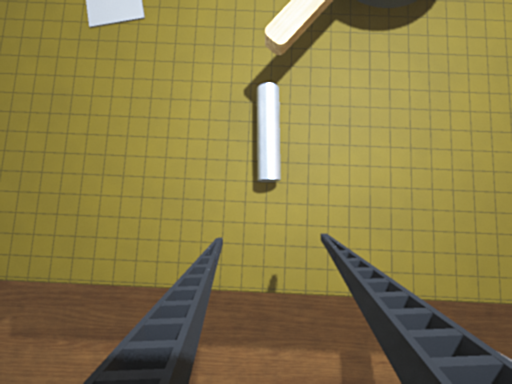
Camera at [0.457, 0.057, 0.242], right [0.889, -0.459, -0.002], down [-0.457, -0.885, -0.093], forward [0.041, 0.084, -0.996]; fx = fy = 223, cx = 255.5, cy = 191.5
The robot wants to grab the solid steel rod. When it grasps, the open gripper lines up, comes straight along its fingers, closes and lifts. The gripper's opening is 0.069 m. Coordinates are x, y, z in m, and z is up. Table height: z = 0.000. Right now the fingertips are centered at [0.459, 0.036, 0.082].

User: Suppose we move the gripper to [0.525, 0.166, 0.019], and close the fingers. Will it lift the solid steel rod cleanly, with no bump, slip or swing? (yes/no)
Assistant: no

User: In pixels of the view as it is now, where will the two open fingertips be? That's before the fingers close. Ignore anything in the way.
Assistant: [233, 91] and [299, 88]

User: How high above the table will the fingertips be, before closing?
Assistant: 0.019 m
